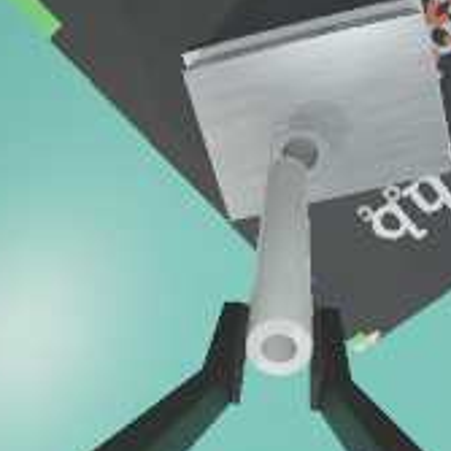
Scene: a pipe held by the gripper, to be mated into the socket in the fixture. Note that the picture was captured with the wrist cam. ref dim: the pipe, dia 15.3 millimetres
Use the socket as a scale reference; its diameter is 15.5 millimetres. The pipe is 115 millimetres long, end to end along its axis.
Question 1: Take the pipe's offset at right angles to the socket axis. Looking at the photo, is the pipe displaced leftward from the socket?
Yes
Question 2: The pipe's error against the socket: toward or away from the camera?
Toward
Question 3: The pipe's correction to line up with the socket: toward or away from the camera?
Away
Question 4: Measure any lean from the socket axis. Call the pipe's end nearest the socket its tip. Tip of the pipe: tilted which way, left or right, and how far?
1.6° to the left
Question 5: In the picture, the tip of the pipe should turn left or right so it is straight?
right
